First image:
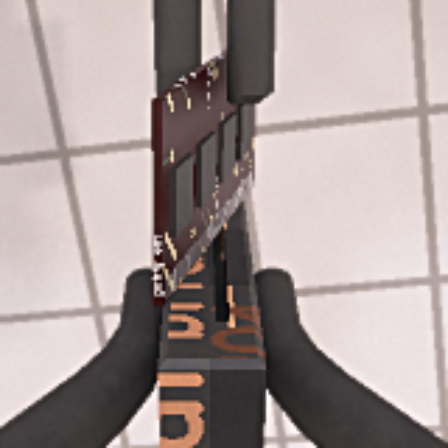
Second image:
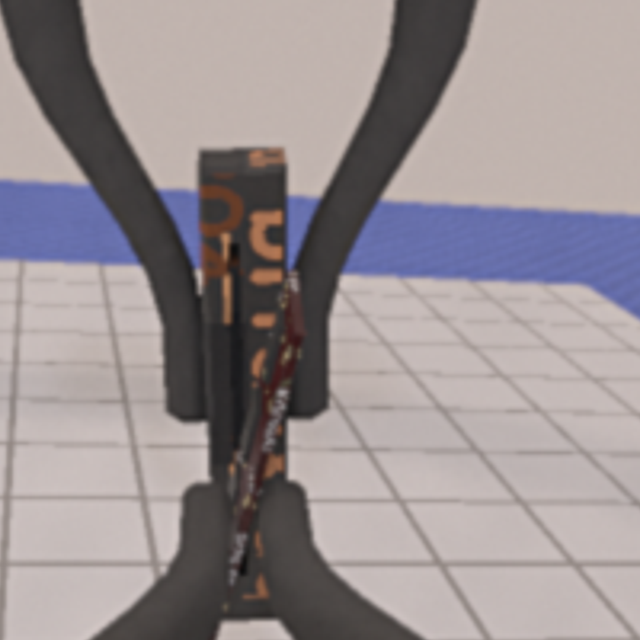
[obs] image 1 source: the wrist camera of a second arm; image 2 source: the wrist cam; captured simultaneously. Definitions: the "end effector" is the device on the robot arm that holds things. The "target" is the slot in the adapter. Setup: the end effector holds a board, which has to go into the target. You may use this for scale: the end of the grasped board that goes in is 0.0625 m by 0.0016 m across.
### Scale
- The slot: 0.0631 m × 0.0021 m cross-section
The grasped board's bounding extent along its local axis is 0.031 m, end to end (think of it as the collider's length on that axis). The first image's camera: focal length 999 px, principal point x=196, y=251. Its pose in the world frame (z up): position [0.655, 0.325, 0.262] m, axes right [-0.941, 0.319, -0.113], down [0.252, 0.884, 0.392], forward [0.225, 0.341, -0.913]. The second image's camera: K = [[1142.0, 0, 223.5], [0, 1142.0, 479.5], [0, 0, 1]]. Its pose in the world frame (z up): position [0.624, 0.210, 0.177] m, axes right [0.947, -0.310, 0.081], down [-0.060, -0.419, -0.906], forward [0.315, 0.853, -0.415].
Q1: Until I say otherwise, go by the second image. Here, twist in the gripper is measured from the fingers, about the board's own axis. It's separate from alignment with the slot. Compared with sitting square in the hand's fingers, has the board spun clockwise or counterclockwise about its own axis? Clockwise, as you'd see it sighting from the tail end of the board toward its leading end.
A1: Clockwise
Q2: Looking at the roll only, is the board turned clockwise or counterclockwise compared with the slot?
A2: Clockwise
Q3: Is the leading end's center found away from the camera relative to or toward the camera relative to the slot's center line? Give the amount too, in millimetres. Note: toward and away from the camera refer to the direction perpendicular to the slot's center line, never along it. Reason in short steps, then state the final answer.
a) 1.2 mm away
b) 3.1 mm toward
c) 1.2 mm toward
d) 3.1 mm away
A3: The second image: leading end at x=245, y=438, slot at x=238, y=421
The first image: leading end at x=211, y=236, slot at x=218, y=244
Let g be the gap along the axis, d the offset away from the second image's camera, and s the offset to the right in the second image
s ≈ 1.3 mm
In the second image it looks 3.0 mm out along the axis: 0.4 g + 0.92 d - 0.01 s = 3.0
In the first image it looks 1.4 mm out along the axis: 0.94 g + 0.35 d - 0.01 s = 1.4
Solving: g = 0.3 mm, d = 3.1 mm
Final answer: d
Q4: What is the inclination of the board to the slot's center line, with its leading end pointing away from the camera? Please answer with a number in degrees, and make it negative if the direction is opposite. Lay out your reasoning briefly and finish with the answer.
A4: Leading end at x=245, y=438
30 mm back along its center line: x=245, y=520
If it were straight, that would be at x=247, y=520
The difference has a component of 0.1 px away from the camera
At about 5.77 px/mm, that's 0.1 / 5.77 = 0.0 mm
Its tail end leans asin(0.0 / 30) = 0° that way
Final answer: 0
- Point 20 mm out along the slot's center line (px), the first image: x=219, y=131
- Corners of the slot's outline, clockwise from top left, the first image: x=211, y=190, x=221, y=190, x=230, y=320, x=215, y=320
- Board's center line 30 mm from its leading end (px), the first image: x=214, y=66
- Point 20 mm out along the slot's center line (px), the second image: x=238, y=472
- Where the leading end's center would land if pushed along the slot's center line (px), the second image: x=245, y=437
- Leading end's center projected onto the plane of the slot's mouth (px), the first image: x=211, y=238
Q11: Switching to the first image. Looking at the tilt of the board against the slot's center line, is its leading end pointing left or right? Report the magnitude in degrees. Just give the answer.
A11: Left, 1°
